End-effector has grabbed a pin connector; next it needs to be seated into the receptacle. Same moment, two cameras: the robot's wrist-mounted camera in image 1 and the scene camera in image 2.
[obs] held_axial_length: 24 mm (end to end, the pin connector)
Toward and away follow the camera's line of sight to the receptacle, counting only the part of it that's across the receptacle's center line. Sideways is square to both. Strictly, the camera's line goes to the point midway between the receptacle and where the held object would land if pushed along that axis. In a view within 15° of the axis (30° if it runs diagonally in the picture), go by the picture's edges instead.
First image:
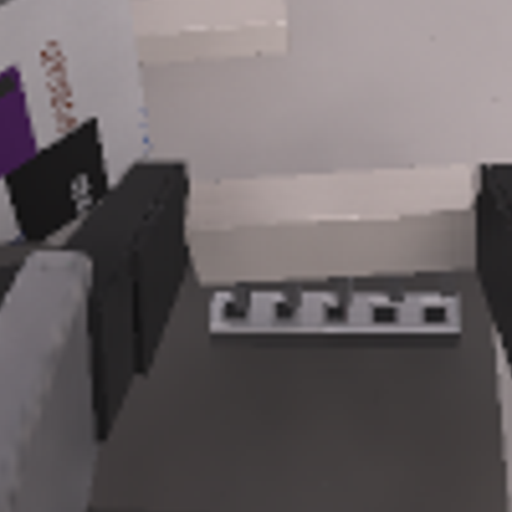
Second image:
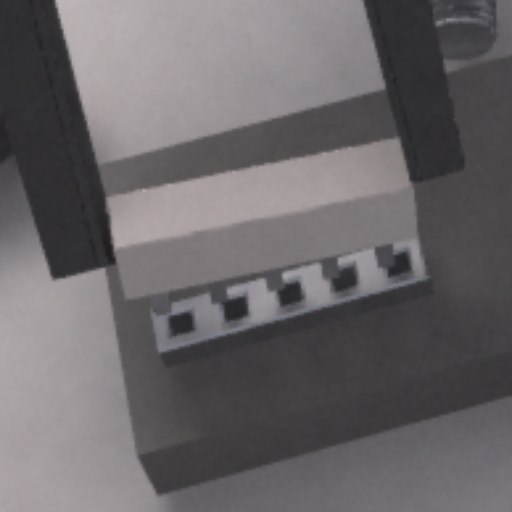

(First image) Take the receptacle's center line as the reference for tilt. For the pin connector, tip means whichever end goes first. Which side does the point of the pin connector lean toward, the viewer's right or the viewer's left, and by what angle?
The viewer's right, 6°

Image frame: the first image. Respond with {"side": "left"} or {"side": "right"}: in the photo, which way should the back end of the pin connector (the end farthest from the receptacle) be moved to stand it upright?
{"side": "right"}

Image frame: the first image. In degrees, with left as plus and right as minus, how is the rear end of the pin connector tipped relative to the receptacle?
+6°

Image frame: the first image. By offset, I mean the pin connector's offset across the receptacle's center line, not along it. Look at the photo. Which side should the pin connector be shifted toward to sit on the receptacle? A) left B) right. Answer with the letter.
A

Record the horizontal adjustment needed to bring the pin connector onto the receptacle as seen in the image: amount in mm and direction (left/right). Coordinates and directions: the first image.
1.5 mm left

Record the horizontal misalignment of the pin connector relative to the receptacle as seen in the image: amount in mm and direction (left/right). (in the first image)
1.5 mm right
